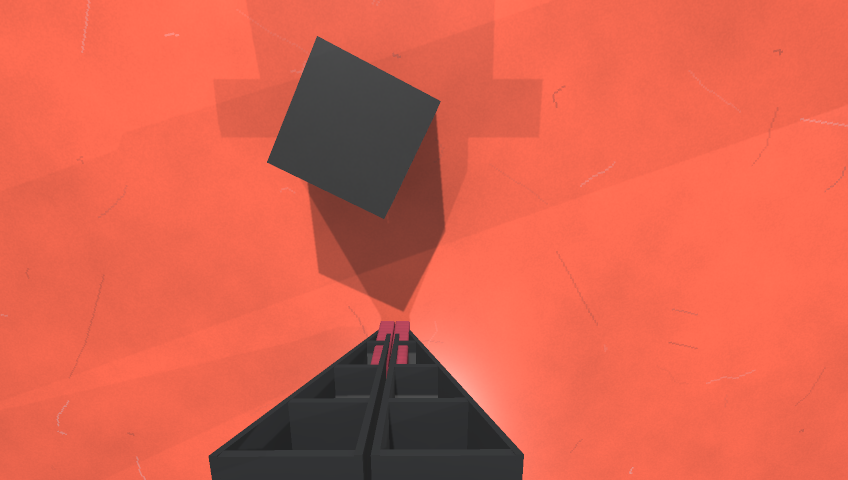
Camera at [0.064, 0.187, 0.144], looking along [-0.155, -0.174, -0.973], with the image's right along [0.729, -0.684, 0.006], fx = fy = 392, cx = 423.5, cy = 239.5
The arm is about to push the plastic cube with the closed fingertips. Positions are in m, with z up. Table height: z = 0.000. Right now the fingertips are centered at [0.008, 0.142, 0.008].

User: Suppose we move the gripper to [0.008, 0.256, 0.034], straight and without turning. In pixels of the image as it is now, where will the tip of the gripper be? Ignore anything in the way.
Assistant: [88, 99]

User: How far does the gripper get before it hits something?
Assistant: All the way
